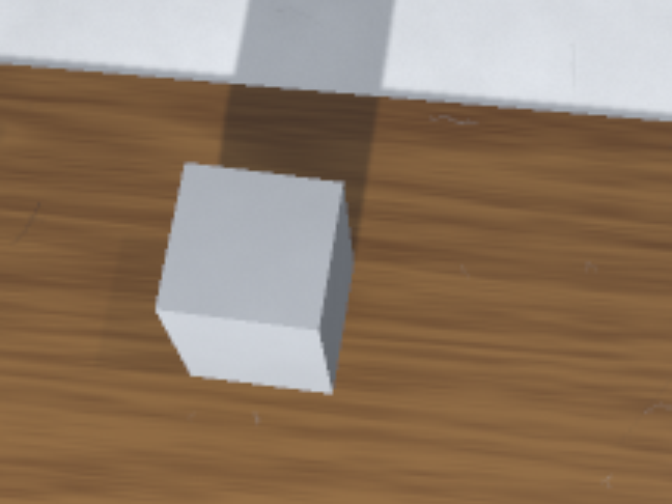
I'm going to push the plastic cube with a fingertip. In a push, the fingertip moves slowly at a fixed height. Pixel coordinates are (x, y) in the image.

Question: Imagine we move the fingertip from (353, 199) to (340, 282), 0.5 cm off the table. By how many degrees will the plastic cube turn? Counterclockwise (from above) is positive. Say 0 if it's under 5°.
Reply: -24

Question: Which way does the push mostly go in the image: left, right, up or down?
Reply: down
